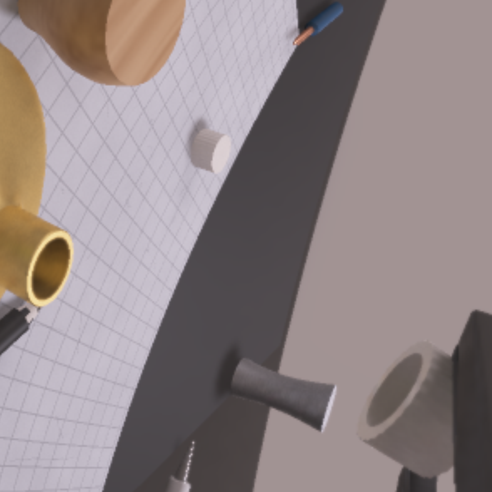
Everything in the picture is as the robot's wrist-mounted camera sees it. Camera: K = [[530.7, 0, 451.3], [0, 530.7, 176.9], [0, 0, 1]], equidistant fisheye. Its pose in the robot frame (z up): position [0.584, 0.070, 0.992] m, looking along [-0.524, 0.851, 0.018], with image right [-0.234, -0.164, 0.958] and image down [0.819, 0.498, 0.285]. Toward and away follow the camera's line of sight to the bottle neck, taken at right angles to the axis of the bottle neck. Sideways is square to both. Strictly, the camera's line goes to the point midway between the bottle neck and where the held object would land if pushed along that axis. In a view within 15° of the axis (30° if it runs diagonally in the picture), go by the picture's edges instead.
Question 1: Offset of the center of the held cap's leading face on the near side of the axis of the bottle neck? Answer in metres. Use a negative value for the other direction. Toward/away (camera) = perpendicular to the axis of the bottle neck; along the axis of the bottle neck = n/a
-0.0076

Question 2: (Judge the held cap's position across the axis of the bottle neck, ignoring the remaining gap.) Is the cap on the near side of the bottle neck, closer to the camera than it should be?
No

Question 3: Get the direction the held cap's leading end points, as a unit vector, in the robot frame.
[-0.26, -0.33, -0.91]

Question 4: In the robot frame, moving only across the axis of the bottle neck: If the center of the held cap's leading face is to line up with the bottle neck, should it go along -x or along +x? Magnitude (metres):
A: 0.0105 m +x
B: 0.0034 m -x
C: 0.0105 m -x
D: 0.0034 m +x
D

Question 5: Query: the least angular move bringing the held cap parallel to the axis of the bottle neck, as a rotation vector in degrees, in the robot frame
[14, -16, 2]

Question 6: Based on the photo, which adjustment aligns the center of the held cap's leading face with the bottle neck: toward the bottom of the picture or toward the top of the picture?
Down

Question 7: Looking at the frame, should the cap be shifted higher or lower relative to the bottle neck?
Lower

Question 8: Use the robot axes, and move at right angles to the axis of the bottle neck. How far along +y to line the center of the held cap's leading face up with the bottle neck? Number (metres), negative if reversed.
-0.0072

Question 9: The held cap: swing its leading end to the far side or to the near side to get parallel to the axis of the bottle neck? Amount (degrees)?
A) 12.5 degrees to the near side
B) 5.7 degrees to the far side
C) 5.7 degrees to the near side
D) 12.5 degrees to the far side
D

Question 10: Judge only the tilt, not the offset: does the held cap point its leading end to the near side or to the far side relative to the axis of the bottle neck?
Near side

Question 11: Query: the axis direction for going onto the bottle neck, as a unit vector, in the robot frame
[0.01, -0.10, -1.00]

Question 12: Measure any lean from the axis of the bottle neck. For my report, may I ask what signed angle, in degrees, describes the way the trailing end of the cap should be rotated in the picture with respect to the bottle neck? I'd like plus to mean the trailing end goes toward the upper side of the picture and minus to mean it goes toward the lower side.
+17.2°

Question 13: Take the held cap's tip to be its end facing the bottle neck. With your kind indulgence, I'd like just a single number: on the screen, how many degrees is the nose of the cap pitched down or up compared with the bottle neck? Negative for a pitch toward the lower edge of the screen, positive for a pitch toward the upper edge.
+17.2°

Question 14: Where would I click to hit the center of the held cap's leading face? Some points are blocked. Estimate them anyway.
[393, 389]

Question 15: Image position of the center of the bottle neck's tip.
[51, 269]

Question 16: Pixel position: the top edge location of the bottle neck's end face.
[67, 231]

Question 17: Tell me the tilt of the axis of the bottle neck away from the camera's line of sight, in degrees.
59.0 degrees

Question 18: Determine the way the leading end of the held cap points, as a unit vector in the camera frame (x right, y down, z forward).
[-0.75, -0.64, -0.16]

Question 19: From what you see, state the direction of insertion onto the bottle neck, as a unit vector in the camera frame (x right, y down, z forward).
[-0.94, -0.33, -0.10]

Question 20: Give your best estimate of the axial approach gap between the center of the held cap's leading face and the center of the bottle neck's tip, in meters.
0.0551 m

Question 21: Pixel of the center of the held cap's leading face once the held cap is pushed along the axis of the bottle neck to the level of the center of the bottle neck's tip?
[77, 265]

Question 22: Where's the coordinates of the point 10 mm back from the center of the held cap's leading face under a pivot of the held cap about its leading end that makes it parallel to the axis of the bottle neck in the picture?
[455, 406]
